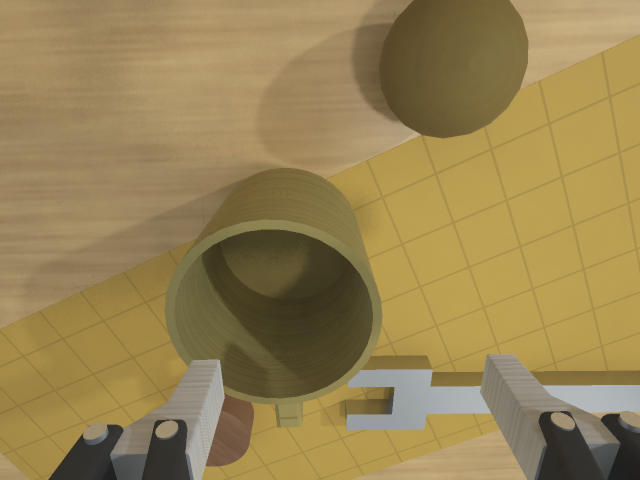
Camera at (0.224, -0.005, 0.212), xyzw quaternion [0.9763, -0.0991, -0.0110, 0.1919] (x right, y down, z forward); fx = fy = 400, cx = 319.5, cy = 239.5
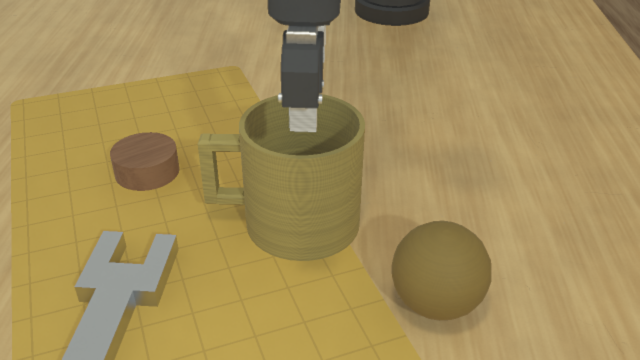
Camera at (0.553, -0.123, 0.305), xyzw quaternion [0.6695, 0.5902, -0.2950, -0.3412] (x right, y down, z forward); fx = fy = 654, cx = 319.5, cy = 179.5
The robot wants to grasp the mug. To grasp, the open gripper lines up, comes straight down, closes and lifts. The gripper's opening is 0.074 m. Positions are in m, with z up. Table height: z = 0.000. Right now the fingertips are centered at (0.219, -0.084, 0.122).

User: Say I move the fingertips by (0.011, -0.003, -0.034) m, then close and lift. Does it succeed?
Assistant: No

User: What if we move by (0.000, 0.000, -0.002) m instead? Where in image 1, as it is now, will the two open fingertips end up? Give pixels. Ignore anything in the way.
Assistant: (223, 374) and (480, 369)

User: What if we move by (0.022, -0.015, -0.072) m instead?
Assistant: (311, 286) and (471, 283)

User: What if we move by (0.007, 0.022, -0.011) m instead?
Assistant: (232, 287) and (489, 282)
